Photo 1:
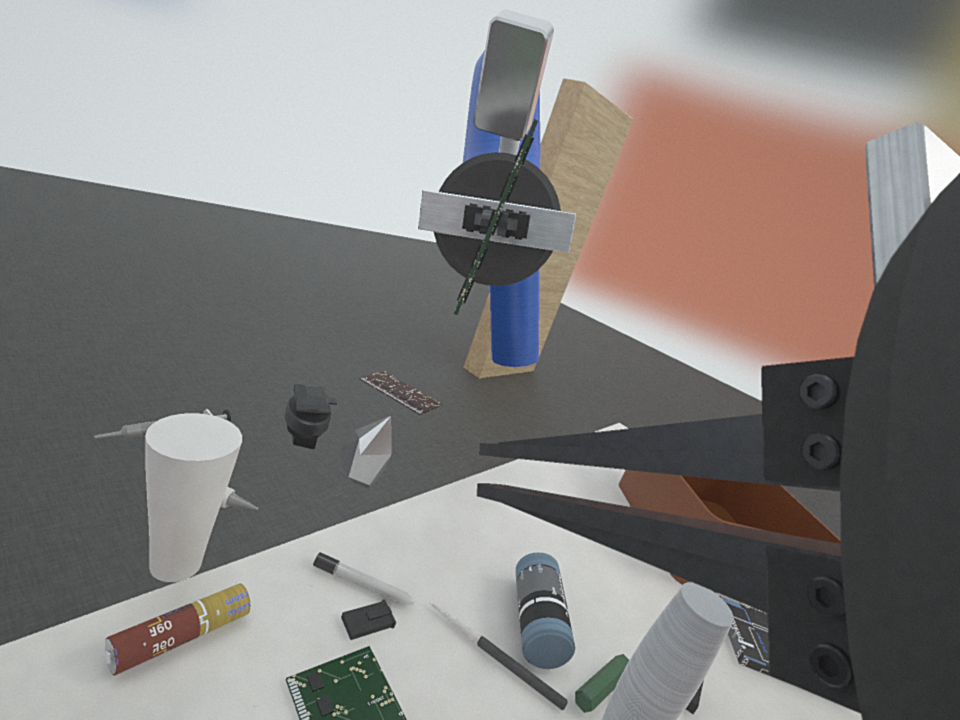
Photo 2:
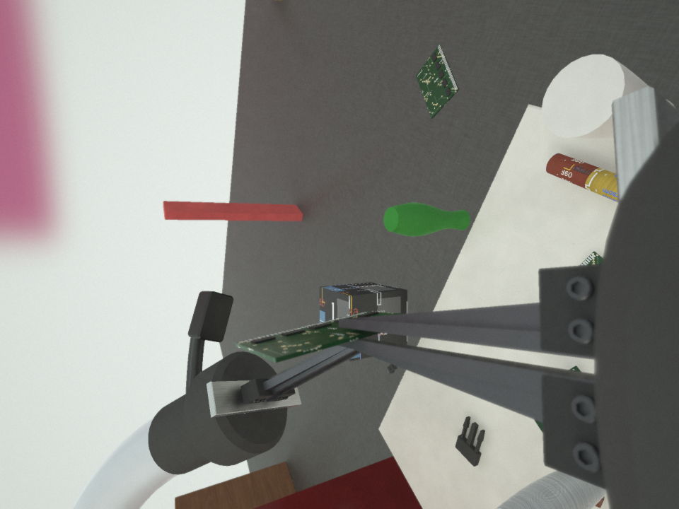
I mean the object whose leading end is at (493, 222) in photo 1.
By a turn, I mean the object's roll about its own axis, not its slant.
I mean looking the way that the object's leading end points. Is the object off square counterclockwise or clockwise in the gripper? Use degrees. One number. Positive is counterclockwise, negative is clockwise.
14
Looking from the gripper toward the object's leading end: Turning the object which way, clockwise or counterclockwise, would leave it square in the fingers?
clockwise
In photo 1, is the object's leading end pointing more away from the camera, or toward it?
toward
